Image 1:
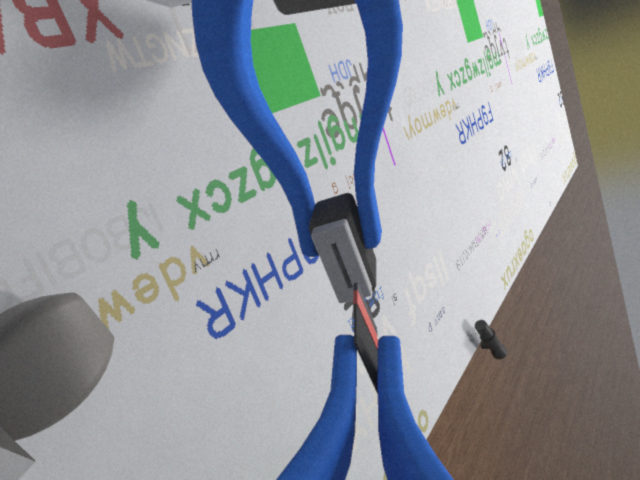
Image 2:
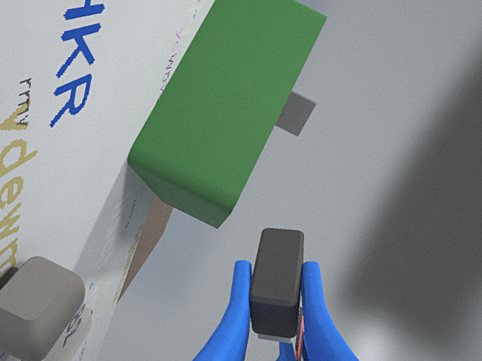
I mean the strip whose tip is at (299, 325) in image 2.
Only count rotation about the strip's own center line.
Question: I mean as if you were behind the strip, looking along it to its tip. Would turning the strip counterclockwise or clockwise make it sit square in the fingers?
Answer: Clockwise

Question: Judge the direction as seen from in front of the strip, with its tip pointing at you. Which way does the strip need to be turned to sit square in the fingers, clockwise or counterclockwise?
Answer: Counterclockwise

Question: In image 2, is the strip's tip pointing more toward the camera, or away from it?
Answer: Toward
